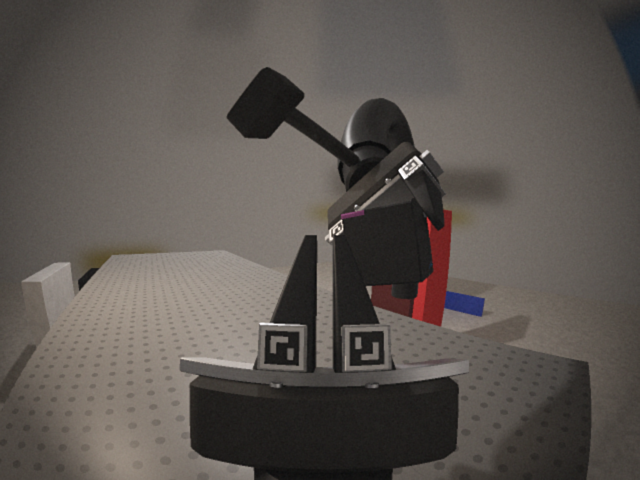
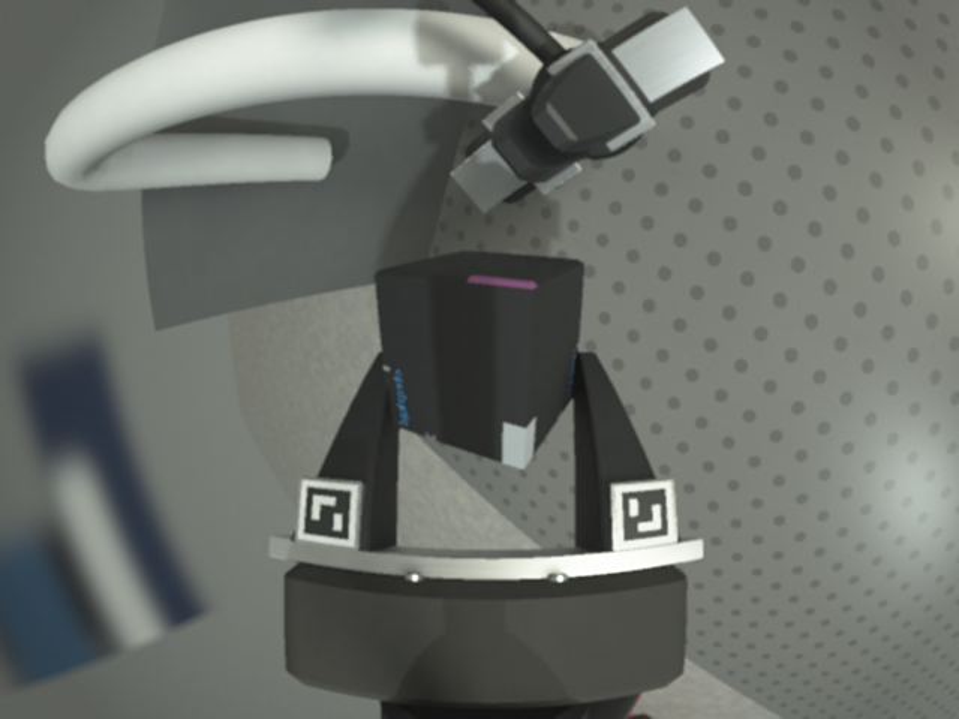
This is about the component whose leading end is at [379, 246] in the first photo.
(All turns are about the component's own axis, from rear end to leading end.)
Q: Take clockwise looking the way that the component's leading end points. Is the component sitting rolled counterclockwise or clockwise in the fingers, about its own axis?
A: Counterclockwise

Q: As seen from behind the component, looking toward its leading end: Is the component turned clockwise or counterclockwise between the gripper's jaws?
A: Counterclockwise

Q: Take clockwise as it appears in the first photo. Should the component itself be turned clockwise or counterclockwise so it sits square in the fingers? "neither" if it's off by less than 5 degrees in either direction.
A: Counterclockwise

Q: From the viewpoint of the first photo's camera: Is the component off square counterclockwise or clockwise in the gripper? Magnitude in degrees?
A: Clockwise, 28 degrees
